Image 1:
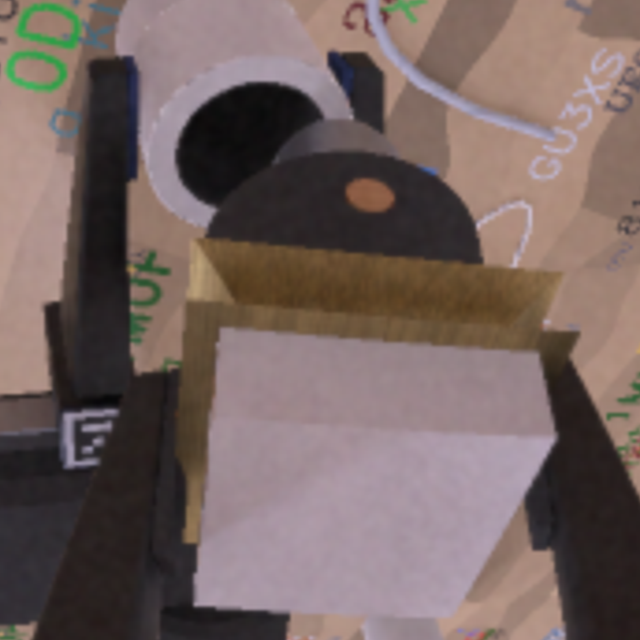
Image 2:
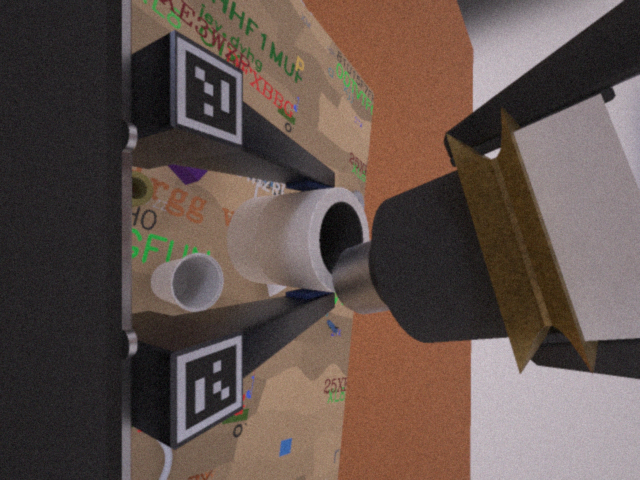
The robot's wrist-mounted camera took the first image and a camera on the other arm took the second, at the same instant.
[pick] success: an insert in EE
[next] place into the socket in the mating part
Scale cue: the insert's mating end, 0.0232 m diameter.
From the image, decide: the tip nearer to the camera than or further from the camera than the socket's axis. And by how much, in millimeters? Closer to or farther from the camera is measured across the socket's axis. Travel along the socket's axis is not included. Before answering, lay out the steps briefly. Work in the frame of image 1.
Image 1: tip at (337, 163), socket at (252, 149)
Image 2: tip at (351, 281), socket at (343, 240)
Let g be the gap along the axis, d the offset away from image 1's camera, and s the offset to the right in image 1
s ≈ 12.4 mm
In image 1 it looks 8.1 mm out along the axis: 0.61 g + 0.79 d - 0.05 s = 8.1
In image 2 it looks 2.8 mm out along the axis: 0.82 g - 0.5 d + 0.27 s = 2.8
Solving: g = 4.1 mm, d = 7.9 mm
So: 7.9 mm further

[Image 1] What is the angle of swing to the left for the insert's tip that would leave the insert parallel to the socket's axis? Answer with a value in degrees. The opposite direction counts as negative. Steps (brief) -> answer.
Tip at (337, 163)
50 mm back along its center line: (347, 384)
If it were straight, that would be at (445, 366)
The difference has a component of 96.3 px to the left
At about 7.12 px/mm, that's 96.3 / 7.12 = 13.5 mm
Its rear end leans asin(13.5 / 50) = 16° that way, so its tip points to the right
So: +16
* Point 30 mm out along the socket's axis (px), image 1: (300, 259)
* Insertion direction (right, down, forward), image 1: [-0.29, -0.60, 0.74]
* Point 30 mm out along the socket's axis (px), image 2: (425, 240)
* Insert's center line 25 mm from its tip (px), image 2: (415, 266)
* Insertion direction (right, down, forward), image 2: [-0.78, 0.00, 0.62]
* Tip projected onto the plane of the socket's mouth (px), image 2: (341, 280)
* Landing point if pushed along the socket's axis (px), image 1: (330, 150)
